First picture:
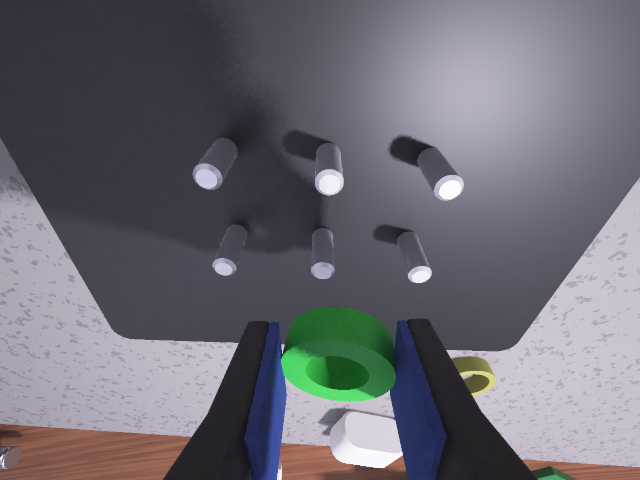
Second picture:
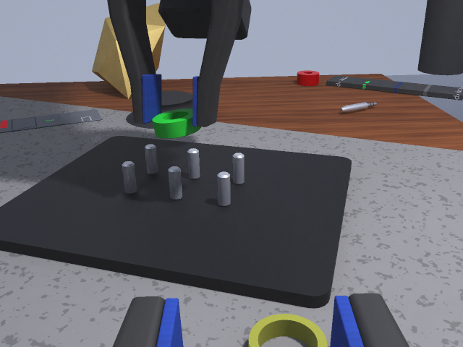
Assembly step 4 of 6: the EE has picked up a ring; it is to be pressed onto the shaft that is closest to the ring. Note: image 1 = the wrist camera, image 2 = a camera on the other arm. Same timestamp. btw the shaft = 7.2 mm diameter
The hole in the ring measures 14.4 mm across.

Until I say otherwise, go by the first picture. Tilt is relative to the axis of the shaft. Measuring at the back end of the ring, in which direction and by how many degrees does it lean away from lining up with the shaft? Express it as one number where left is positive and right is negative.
+7.3°
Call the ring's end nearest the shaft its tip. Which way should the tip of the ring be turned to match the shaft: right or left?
Left
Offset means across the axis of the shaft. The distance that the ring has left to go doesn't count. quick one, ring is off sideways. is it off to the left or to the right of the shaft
to the right
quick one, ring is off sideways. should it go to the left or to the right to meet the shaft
to the left
